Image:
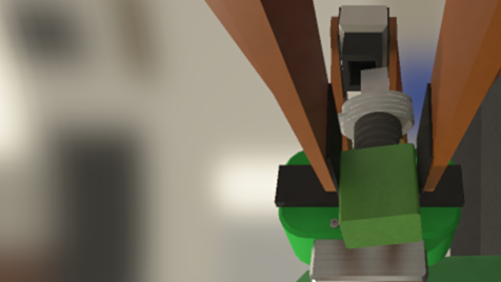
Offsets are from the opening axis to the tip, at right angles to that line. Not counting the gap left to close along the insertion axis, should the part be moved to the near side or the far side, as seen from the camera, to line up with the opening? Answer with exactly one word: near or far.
near

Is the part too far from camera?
Yes

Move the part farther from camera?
No

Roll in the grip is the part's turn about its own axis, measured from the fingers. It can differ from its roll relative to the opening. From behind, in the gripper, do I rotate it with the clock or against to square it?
with

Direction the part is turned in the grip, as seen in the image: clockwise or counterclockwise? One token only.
counterclockwise

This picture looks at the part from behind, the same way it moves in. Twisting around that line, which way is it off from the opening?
Counterclockwise.

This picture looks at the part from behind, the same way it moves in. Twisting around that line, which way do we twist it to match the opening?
Clockwise.

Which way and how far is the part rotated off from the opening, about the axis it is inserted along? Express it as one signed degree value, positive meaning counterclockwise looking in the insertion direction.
+7°

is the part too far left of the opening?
no

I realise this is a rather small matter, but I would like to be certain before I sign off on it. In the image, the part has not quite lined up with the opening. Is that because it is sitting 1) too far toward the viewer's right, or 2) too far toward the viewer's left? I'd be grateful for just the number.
1

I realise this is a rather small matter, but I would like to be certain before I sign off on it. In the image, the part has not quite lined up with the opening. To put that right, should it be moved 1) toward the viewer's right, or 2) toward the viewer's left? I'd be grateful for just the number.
2
